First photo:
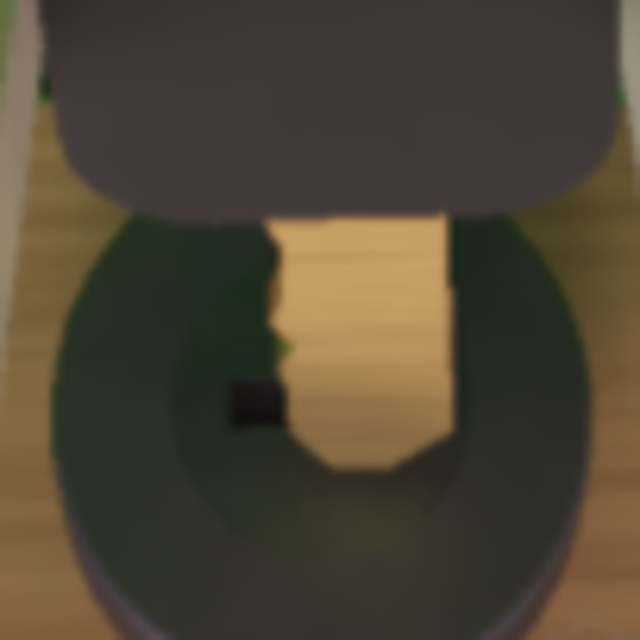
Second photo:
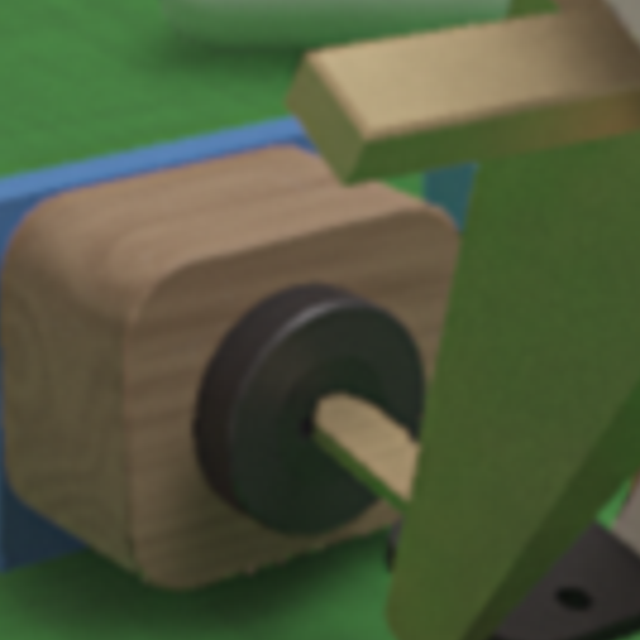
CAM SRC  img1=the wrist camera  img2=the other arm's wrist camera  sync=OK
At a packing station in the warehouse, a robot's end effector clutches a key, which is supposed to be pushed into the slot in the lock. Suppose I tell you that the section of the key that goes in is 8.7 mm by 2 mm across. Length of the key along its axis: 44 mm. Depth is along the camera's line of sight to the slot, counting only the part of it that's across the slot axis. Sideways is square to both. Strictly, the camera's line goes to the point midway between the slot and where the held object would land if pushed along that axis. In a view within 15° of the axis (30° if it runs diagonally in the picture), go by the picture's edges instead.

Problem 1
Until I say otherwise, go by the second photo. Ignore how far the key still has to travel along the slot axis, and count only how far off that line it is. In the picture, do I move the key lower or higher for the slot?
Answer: Move it lower in the picture.

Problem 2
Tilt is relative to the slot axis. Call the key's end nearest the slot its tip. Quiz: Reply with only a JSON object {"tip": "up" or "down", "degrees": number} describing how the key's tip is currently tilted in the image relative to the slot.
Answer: {"tip": "up", "degrees": 10}

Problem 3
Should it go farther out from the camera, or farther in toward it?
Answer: Farther out from the camera, 3.1 mm.

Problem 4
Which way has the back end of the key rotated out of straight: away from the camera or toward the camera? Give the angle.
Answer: Away from the camera, 10°

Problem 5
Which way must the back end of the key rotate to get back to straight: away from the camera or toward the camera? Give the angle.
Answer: Toward the camera, 10°
